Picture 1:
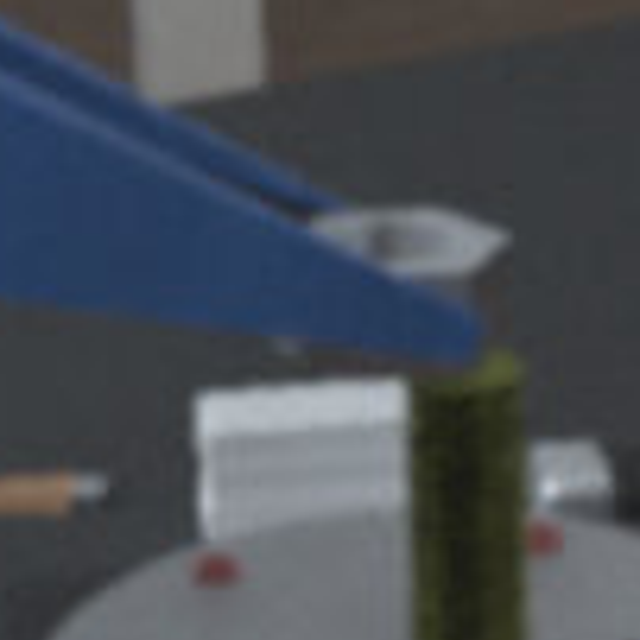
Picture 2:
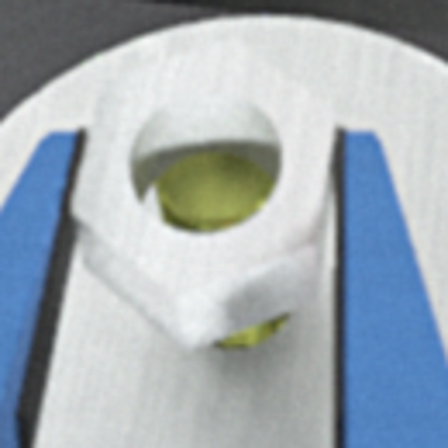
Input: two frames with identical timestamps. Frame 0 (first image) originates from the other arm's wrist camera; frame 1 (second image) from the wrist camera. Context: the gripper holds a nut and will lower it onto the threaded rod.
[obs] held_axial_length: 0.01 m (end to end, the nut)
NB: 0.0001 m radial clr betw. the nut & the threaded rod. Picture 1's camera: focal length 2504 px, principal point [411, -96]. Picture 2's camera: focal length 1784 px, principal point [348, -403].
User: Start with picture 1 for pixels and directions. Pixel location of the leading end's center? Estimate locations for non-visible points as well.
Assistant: [393, 345]
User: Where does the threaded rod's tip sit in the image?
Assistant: [462, 365]
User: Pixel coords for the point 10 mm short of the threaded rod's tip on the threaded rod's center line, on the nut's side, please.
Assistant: [459, 264]
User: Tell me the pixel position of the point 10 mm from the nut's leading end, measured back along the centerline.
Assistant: [393, 243]
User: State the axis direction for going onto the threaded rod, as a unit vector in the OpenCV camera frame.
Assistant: [0.03, 0.99, 0.16]
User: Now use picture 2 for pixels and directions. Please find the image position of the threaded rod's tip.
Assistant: [217, 158]
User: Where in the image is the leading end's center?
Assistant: [212, 220]
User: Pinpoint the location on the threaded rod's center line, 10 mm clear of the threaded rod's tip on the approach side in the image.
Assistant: [209, 103]
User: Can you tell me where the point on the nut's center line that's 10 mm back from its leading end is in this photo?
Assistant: [206, 161]
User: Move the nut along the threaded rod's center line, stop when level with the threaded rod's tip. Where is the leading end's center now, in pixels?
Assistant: [215, 235]
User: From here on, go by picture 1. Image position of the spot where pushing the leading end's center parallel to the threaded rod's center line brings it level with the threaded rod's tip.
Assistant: [394, 375]
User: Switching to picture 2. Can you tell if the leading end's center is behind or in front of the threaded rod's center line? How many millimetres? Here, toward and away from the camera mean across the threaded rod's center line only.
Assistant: in front, 6.7 mm
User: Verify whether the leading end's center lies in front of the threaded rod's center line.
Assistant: yes
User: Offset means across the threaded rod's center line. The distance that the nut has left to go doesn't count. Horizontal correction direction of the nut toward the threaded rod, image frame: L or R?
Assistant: R
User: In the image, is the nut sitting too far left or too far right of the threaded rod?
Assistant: Left
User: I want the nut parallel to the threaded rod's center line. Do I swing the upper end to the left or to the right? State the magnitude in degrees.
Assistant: left, 1°
